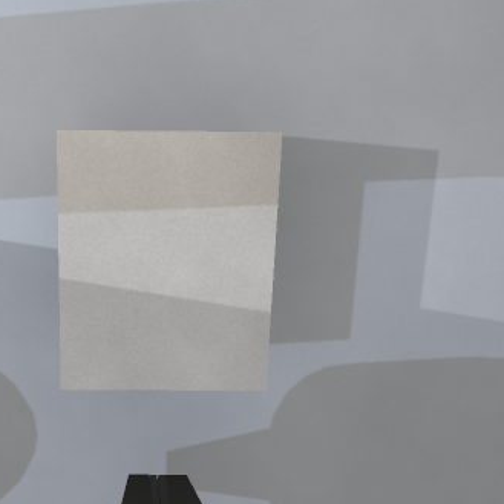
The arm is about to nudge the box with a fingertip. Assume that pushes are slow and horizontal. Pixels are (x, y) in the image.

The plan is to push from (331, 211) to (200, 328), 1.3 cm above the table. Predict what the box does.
It slides, and turns clockwise by about 20° (seen from above).
